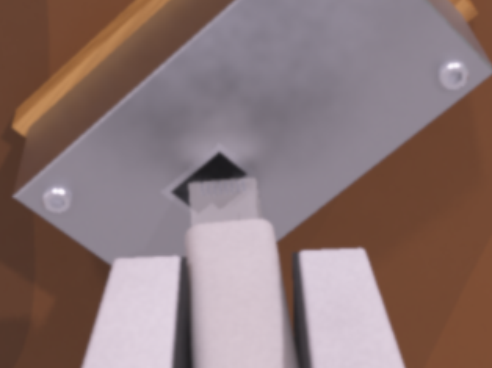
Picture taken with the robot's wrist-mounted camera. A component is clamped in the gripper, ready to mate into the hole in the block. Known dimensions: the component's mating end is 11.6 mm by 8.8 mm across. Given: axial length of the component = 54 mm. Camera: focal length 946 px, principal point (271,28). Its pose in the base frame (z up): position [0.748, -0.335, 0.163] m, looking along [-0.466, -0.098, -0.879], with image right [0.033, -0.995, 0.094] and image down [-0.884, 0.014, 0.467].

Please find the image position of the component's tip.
(222,194)

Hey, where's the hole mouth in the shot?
(208,182)

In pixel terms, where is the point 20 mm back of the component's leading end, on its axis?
(232,275)

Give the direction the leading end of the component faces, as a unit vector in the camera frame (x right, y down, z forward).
[-0.12, -0.48, 0.87]

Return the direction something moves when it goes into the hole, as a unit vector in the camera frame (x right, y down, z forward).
[-0.09, -0.47, 0.88]

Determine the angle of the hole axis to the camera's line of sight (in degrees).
37

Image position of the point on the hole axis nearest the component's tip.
(209,191)

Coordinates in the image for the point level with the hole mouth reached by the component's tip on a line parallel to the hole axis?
(222,186)

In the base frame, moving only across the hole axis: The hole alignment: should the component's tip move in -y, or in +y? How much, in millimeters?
2 mm +y

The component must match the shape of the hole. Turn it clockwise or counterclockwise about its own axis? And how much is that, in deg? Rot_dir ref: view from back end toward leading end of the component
42 degrees counterclockwise

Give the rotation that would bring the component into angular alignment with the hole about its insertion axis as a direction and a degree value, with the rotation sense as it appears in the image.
anticlockwise 42 deg

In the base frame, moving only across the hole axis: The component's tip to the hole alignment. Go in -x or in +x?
+x

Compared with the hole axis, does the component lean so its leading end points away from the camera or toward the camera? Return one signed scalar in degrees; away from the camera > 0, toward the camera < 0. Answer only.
-1

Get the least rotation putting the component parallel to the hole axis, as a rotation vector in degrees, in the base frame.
[-2, 1, 0]

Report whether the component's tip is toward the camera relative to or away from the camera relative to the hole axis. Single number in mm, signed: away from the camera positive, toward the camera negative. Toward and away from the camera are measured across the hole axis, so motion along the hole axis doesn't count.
1

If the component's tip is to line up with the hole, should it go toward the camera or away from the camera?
toward

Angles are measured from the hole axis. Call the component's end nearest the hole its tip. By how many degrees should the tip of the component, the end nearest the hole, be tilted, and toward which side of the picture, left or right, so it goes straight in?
2° to the right

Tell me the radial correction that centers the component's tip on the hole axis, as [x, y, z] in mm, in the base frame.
[0.8, 2.3, 0.0]
